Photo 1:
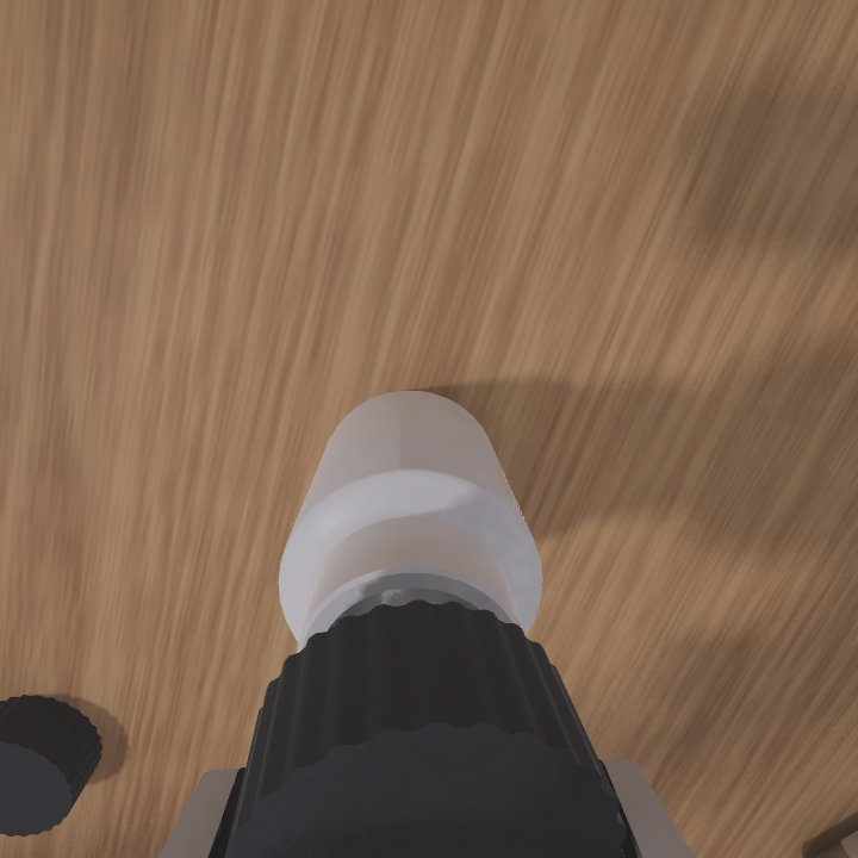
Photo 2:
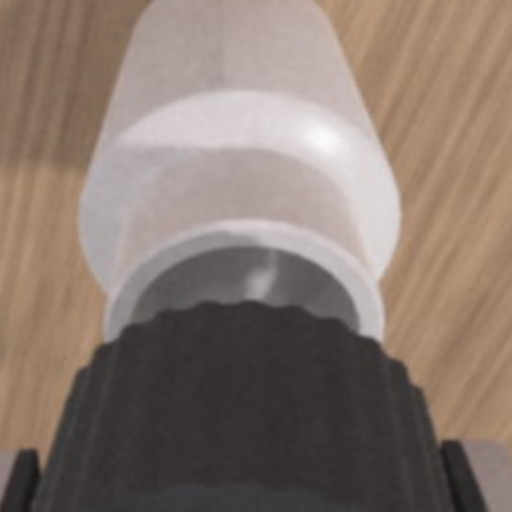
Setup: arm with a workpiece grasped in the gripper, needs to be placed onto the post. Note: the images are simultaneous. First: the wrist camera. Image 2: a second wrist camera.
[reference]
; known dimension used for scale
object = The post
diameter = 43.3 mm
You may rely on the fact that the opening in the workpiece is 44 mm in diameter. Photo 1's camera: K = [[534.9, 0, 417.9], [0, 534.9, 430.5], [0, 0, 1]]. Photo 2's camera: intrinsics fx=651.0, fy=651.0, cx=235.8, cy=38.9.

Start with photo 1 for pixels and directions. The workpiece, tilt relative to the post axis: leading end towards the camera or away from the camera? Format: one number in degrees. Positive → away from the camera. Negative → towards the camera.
-0.2

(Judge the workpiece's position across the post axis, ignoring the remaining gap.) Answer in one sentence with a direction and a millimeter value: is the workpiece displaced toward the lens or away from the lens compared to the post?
It is displaced 1.6 mm toward the lens.

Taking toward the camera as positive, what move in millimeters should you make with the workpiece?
-1.6 mm

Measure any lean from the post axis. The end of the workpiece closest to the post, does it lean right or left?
It leans left.

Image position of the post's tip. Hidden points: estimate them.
[412, 669]

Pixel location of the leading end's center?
[415, 731]

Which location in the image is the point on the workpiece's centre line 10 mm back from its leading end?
[421, 791]

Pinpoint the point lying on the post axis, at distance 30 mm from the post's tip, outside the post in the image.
[415, 837]

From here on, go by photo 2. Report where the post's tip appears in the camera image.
[244, 337]

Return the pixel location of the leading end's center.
[246, 438]

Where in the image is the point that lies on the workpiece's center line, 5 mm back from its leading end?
[244, 476]

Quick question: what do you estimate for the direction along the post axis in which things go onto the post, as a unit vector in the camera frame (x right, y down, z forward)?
[-0.02, -0.40, 0.92]

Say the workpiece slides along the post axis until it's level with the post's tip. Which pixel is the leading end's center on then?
[242, 344]

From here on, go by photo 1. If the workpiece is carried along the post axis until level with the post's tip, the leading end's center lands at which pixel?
[413, 662]

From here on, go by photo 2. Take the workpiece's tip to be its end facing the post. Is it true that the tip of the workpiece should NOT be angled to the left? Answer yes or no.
no
